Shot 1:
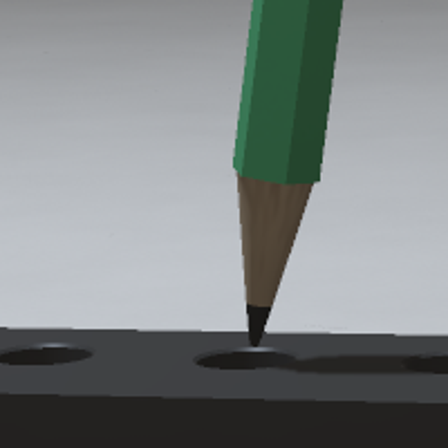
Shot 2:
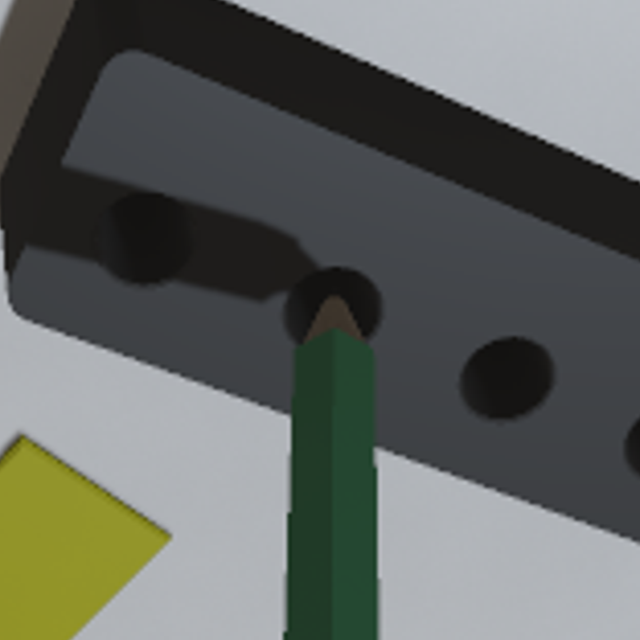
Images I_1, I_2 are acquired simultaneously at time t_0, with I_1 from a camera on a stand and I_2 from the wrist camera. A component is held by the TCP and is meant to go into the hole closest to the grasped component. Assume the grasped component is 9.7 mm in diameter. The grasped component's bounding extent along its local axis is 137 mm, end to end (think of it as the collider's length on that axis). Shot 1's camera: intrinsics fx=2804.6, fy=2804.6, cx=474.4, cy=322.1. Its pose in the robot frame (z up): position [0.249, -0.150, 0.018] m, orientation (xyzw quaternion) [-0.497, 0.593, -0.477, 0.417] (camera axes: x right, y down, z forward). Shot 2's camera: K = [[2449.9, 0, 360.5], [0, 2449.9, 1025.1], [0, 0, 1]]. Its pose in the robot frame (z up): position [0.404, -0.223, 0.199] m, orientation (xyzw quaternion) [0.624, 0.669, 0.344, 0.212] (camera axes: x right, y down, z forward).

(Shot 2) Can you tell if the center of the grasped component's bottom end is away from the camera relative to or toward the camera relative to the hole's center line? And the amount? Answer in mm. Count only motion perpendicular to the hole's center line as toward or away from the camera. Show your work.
Shot 2: leading end at (334, 290), hole at (332, 313)
Shot 1: leading end at (254, 345), hole at (246, 358)
Let g be the gap along the axis, d the offset away from shot 2's camera, and s the offset to the right in shot 2
s ≈ 0.8 mm
In shot 2 it looks -2.2 mm out along the axis: 0.53 g + 0.85 d = -2.2
In shot 1 it looks 1.3 mm out along the axis: 0.98 g + 0.19 d - 0.09 s = 1.3
Solving: g = 2.2 mm, d = -3.9 mm
Answer: Toward, 3.9 mm
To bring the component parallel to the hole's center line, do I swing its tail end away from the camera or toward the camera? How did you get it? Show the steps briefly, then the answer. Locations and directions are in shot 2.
Leading end at (334, 290)
50 mm back along its center line: (332, 523)
If it were straight, that would be at (406, 560)
The difference has a component of 50.9 px toward the camera
At about 8.48 px/mm, that's 50.9 / 8.48 = 6.0 mm
Its tail end leans asin(6.0 / 50) = 7° that way, so its leading end points away from the camera
Answer: Away
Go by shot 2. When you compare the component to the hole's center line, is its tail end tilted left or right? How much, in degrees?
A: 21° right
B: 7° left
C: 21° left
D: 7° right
B
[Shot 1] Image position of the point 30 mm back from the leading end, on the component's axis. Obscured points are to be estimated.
(289, 68)
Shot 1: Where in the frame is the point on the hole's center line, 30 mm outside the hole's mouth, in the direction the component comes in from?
(235, 81)
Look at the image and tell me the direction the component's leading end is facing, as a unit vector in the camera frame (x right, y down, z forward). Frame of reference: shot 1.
[-0.14, 0.96, 0.24]
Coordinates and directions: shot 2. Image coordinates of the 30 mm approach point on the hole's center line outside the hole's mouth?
(372, 465)
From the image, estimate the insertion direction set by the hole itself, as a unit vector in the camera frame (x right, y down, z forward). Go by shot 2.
[-0.15, -0.72, 0.67]
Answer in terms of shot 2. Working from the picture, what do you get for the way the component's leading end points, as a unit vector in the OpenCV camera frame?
[0.00, -0.67, 0.74]
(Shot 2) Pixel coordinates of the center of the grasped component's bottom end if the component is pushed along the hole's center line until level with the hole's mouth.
(332, 280)
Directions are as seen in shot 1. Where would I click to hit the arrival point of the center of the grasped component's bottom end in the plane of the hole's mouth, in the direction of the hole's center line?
(254, 365)
